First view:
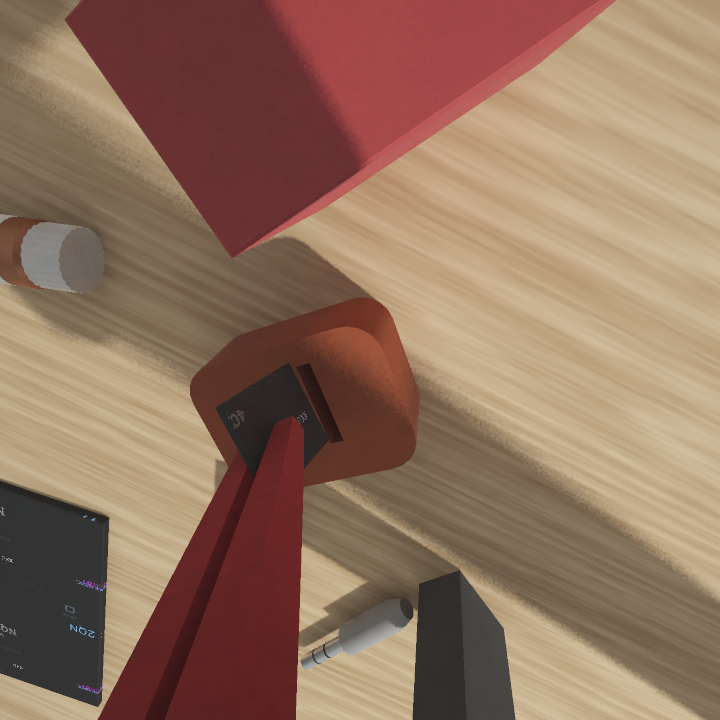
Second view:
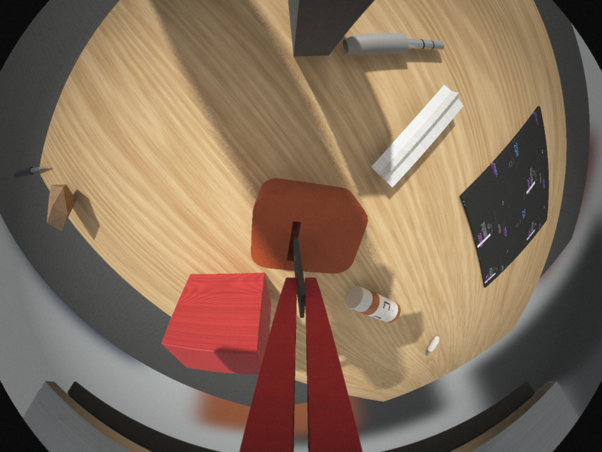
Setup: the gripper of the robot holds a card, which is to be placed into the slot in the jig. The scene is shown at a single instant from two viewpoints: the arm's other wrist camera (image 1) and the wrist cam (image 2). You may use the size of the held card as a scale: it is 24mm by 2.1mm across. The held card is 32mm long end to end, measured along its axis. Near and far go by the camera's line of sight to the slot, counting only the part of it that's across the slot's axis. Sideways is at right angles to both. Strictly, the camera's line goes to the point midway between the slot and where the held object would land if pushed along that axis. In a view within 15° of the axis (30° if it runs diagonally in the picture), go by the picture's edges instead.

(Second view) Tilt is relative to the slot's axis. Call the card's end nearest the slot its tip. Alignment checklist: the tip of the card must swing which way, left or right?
right

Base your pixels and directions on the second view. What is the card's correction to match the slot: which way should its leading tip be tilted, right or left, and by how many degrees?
Right, 3 degrees

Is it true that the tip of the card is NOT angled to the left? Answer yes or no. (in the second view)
no

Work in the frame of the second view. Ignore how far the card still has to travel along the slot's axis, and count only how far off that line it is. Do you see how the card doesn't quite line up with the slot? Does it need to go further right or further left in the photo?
It needs to go further left.

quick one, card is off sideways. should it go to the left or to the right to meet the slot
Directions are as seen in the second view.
to the left

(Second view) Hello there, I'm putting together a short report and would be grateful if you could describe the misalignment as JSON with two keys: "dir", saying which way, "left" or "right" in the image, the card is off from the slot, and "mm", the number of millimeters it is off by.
{"dir": "right", "mm": 0.9}

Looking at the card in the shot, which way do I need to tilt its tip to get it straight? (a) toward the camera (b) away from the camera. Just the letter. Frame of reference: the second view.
b

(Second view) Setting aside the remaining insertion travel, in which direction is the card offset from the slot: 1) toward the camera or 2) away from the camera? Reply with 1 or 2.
2

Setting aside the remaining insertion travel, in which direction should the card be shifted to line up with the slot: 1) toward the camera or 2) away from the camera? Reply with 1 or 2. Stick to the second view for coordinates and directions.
1

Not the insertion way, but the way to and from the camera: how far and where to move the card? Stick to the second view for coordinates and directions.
4.0 mm closer to the camera

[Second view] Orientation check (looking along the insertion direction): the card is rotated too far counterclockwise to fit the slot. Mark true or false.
True

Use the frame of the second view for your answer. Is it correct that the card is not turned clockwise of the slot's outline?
Yes

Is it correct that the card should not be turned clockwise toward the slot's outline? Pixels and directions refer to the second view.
No
